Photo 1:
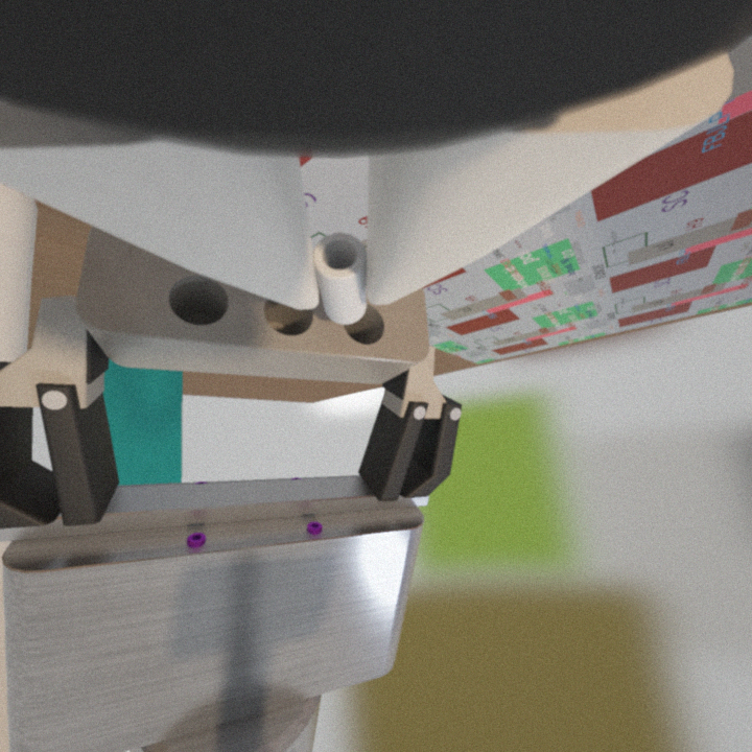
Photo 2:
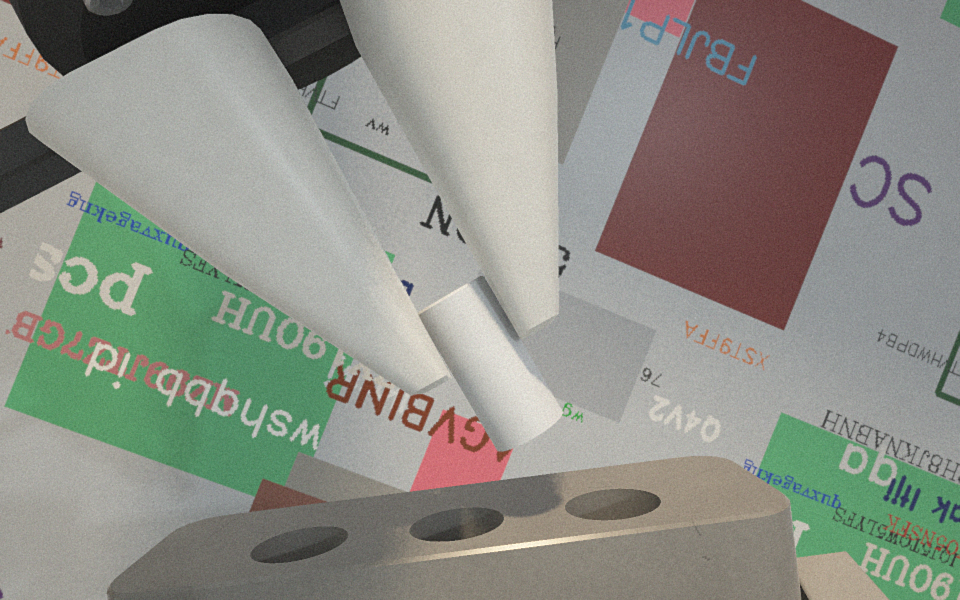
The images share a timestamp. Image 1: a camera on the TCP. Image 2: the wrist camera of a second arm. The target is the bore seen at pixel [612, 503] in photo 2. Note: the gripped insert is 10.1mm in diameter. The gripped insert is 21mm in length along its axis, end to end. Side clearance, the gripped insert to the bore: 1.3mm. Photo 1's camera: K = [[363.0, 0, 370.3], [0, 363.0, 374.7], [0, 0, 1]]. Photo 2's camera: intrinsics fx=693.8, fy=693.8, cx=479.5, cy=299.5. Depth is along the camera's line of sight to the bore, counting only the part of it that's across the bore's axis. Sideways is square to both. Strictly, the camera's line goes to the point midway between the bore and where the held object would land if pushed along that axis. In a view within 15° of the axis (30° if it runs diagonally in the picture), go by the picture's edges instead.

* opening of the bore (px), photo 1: (364, 323)
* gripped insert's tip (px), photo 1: (345, 305)
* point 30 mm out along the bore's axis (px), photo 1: (420, 268)
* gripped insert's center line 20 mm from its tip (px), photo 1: (339, 257)
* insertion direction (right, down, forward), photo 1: [-0.41, 0.26, 0.88]
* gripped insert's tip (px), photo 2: (529, 430)
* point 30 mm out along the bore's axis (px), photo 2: (585, 281)
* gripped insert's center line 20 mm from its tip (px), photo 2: (453, 299)
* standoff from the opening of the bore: 0.011 m
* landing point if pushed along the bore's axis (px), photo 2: (540, 516)
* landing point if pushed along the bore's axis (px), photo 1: (330, 323)

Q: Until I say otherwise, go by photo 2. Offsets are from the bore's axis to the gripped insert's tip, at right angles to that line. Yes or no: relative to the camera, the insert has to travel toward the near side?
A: No

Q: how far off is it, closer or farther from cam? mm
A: closer, 3 mm

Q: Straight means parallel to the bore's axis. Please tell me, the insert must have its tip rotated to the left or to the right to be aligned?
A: To the left.

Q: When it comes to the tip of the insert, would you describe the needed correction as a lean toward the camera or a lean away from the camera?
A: Toward

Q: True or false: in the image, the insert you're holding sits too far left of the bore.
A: True

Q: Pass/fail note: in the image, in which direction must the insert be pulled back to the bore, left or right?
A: Right
